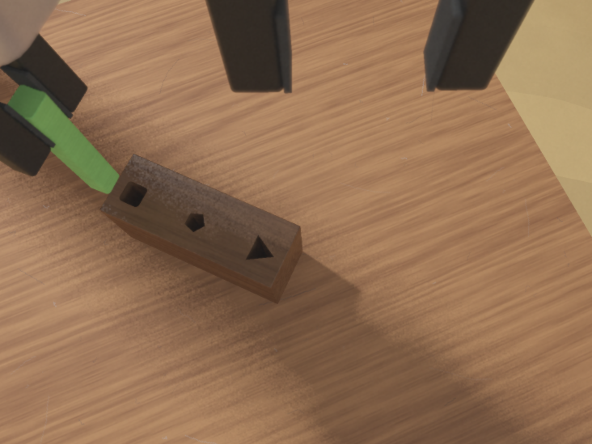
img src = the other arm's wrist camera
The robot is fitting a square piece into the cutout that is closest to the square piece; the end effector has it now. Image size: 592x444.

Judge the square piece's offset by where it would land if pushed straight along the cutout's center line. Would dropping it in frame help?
No
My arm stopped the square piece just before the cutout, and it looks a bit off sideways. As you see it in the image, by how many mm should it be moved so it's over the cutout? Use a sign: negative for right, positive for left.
-6.6 mm
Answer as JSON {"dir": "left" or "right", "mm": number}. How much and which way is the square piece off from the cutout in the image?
{"dir": "left", "mm": 6.6}
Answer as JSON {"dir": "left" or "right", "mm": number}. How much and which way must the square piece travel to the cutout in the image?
{"dir": "right", "mm": 6.6}
